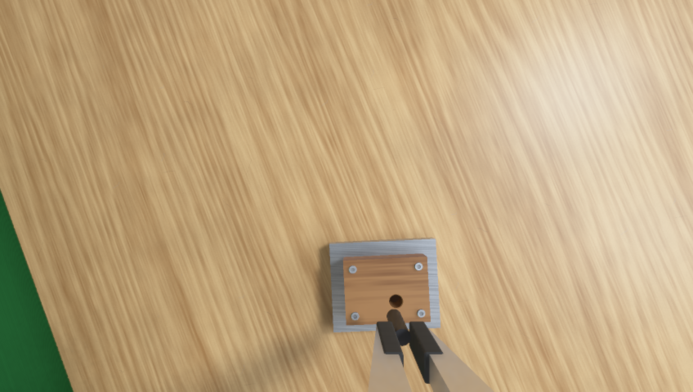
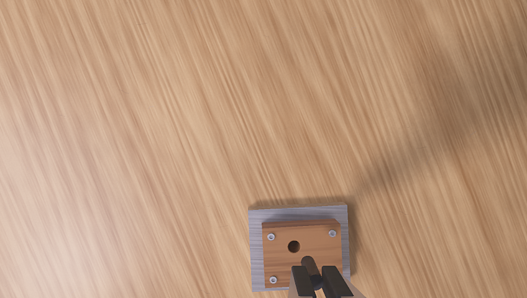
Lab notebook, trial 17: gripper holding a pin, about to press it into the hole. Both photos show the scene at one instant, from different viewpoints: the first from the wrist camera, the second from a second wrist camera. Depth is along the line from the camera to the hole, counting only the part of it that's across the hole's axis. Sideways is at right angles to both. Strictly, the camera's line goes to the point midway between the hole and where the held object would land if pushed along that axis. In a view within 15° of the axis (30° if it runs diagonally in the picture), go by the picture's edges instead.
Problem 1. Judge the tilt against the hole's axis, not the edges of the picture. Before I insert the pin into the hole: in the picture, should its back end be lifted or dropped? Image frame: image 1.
Lifted

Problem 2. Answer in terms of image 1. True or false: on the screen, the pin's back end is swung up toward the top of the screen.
False

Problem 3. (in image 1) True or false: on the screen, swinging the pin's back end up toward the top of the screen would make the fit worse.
False

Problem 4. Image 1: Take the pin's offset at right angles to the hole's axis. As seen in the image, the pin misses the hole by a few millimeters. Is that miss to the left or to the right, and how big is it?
To the left, 4.1 mm

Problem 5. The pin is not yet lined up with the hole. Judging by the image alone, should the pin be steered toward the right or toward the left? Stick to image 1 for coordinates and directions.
Toward the right

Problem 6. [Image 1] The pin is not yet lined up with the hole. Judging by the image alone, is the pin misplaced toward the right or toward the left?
Toward the left
